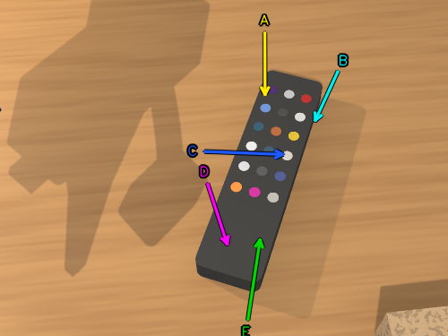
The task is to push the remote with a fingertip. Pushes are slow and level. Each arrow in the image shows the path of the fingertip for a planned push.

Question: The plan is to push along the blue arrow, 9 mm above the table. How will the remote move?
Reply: It slides, and turns clockwise by about 25° (seen from above).
